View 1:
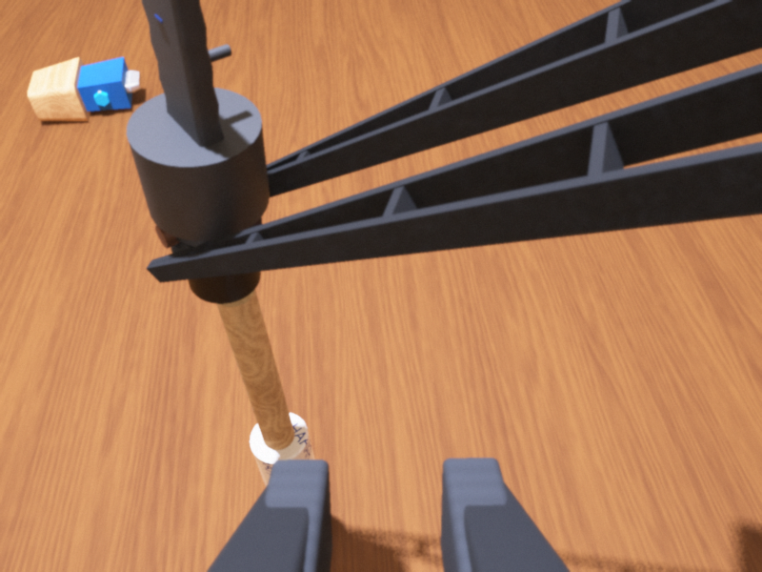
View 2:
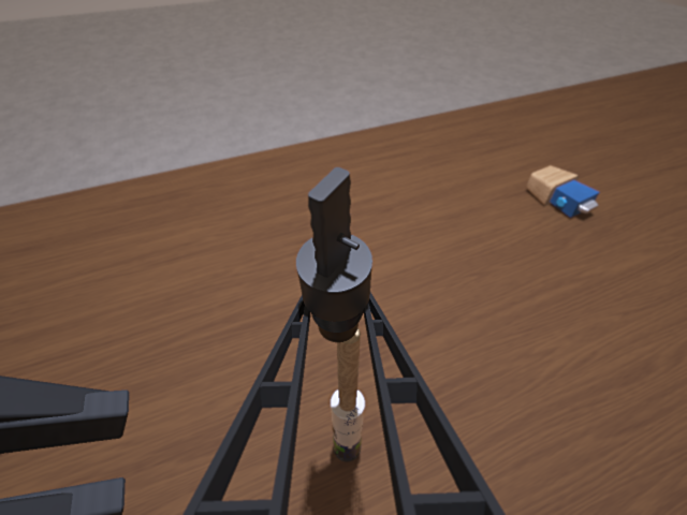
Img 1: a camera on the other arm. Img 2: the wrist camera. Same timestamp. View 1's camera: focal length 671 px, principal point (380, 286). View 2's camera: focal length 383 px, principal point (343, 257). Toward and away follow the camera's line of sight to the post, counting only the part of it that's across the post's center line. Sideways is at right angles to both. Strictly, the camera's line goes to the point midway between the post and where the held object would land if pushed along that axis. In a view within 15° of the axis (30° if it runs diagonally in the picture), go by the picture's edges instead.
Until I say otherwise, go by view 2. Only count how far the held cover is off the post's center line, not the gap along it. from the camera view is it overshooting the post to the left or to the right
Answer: to the left
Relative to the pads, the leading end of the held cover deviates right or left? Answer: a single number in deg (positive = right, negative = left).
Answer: 1
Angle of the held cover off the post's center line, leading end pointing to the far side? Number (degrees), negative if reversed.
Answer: 6
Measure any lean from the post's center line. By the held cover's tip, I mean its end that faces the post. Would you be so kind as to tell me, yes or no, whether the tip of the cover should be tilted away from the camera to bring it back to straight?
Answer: No
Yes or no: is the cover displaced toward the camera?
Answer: Yes
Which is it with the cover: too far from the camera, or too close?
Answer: Too close to the camera, 1.9 mm.
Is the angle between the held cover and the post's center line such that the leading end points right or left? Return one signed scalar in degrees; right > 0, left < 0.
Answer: 1
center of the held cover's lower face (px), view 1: (225, 277)
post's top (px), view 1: (234, 291)
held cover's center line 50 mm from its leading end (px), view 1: (184, 71)
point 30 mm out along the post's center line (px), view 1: (202, 188)
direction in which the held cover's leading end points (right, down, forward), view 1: [-0.05, 0.65, 0.76]
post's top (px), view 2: (348, 333)
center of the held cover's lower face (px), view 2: (338, 324)
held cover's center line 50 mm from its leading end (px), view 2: (332, 237)
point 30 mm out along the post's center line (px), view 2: (349, 285)
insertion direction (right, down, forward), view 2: [0.00, 0.70, 0.71]
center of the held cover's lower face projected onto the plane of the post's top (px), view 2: (338, 337)
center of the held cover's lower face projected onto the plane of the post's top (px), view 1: (233, 305)
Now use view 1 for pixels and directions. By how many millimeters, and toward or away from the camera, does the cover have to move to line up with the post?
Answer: 4.3 mm away from the camera.
